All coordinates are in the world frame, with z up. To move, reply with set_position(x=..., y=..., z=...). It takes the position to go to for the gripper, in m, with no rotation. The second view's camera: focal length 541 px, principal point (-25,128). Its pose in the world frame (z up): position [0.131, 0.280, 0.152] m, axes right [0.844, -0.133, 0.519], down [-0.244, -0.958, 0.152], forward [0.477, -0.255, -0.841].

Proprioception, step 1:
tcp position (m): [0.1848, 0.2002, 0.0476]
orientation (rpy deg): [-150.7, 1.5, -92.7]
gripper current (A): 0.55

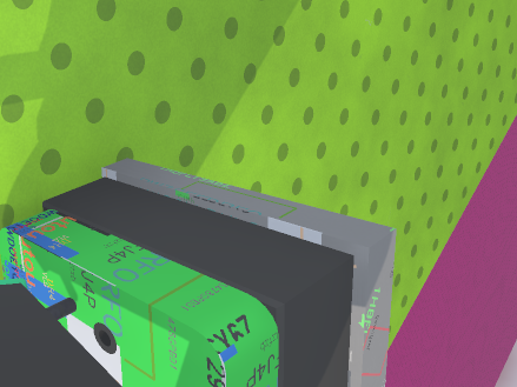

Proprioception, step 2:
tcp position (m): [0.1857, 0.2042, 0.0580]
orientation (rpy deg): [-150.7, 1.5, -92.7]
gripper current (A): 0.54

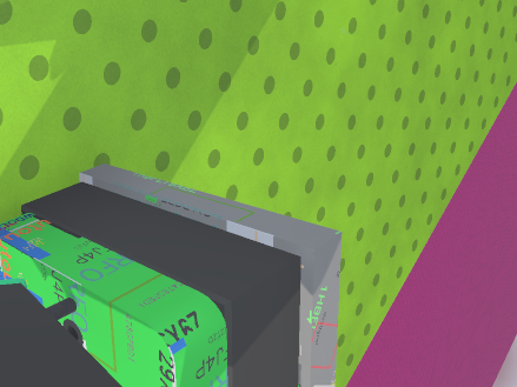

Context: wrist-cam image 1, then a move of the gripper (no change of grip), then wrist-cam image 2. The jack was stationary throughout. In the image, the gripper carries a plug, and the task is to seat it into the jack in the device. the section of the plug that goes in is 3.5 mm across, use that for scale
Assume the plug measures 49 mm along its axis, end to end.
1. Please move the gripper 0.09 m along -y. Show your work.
Now at [0.1857, 0.2042, 0.0580]
Move by [0.0000, -0.0900, 0.0000]
x: 0.1857 + 0.0000 = 0.1857
y: 0.2042 - 0.0900 = 0.1142
z: 0.0580 + 0.0000 = 0.0580
Answer: set_position(x=0.1857, y=0.1142, z=0.0580)
